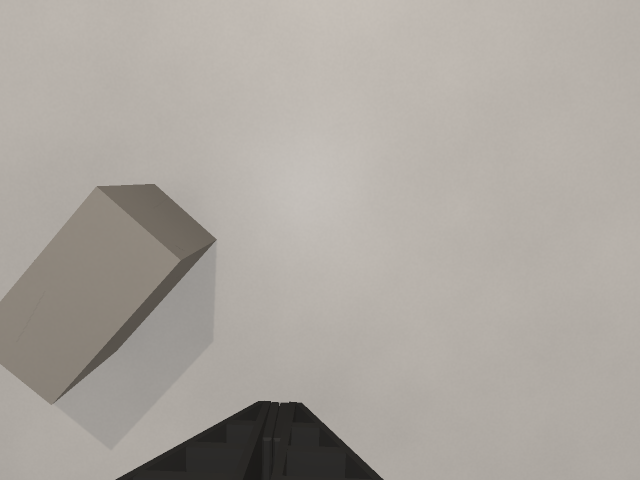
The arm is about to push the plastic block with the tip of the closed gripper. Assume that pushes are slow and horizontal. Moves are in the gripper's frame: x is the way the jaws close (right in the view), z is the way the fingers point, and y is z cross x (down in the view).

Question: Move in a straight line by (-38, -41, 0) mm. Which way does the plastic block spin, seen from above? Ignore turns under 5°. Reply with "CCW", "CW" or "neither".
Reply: CCW

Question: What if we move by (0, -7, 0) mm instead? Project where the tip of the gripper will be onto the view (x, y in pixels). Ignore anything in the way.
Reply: (280, 405)
